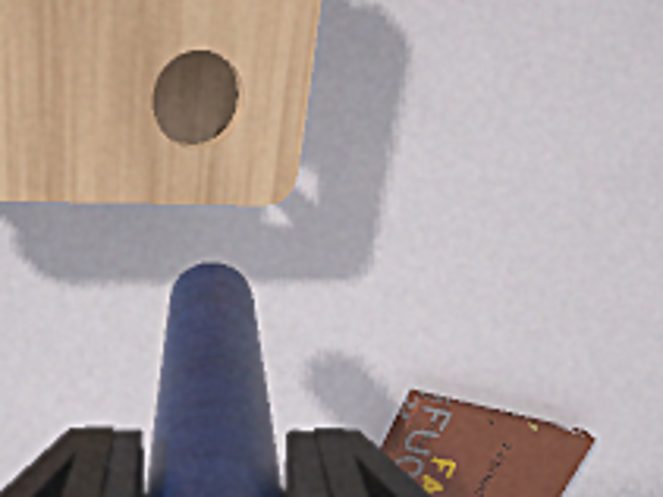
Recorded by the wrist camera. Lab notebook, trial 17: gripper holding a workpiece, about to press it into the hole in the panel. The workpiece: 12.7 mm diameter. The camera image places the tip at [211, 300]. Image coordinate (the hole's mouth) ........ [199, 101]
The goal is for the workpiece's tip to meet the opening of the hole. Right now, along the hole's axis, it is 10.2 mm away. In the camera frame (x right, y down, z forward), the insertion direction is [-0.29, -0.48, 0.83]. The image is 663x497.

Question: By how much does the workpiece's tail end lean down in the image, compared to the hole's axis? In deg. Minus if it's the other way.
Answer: -4.5
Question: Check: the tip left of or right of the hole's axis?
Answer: left
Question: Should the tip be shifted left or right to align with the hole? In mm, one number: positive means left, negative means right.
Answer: -1.4
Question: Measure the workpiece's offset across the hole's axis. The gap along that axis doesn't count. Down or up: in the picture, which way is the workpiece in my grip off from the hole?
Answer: down
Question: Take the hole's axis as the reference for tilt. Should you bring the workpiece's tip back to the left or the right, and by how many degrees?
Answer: The left, 14.5°
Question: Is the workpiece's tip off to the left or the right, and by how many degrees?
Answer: The right, 14.5°
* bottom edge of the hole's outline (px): [200, 149]
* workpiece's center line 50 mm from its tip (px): [213, 469]
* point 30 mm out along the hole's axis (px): [263, 150]
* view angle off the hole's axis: 17.5°
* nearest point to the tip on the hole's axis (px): [217, 115]
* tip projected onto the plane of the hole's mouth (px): [195, 276]
